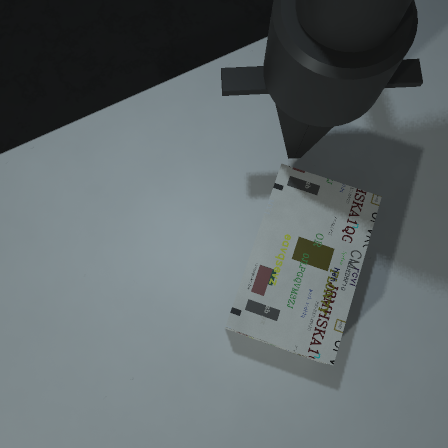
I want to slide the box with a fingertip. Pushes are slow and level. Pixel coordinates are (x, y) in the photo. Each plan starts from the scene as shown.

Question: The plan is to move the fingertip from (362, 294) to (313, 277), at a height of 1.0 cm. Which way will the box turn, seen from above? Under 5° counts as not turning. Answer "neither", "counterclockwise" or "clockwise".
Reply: neither

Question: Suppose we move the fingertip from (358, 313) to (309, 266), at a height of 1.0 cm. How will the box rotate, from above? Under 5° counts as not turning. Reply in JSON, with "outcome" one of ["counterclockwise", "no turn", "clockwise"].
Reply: {"outcome": "counterclockwise"}

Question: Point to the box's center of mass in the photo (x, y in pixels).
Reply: (299, 265)

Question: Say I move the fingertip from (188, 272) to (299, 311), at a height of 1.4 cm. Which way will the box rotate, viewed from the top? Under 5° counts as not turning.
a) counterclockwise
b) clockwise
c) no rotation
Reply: a

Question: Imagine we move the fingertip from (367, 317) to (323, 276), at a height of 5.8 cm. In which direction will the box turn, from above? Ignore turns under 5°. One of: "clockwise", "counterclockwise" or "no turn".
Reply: no turn
